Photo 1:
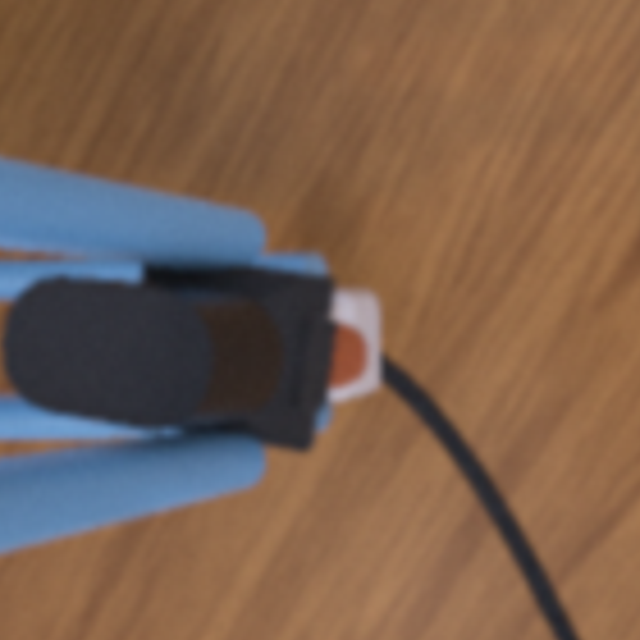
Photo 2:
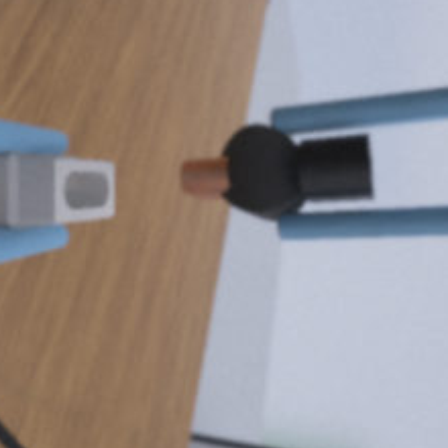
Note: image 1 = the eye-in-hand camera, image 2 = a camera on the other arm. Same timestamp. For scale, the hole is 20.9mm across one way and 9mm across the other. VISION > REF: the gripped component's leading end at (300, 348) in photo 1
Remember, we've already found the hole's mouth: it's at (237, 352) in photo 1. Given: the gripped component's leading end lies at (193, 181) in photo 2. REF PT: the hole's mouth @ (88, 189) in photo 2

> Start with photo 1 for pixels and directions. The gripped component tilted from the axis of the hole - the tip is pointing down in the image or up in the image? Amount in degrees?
4° down
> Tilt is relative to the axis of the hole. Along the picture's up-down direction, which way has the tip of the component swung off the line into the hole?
Downward
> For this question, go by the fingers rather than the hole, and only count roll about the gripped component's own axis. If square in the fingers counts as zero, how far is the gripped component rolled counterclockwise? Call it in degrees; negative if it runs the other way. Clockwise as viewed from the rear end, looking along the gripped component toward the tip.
-8
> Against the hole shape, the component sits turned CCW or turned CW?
CW
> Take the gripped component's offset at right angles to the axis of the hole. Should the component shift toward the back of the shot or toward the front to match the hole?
Toward the back
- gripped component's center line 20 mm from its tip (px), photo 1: (226, 349)
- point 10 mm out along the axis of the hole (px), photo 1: (204, 357)
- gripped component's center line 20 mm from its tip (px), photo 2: (269, 175)
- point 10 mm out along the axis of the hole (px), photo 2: (125, 190)
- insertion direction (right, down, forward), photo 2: [-0.94, 0.00, 0.35]
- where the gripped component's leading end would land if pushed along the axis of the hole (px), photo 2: (125, 181)
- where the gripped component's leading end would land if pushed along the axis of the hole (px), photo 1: (356, 337)
